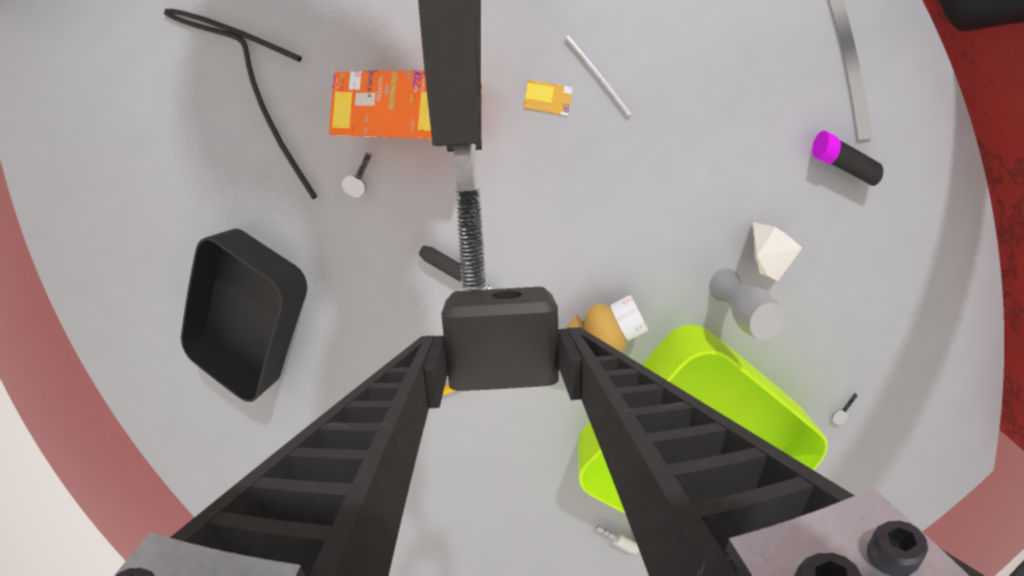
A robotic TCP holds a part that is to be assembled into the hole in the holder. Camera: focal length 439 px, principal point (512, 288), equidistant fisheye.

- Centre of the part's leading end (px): (474, 287)
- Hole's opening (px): (506, 294)
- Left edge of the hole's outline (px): (491, 295)
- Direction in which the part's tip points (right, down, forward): [0.05, 0.96, 0.26]
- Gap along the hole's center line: 0.1 mm
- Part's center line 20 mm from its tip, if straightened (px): (468, 200)
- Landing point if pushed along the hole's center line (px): (474, 287)

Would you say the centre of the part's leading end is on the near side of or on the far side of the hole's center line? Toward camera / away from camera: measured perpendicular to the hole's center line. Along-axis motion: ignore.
Far side
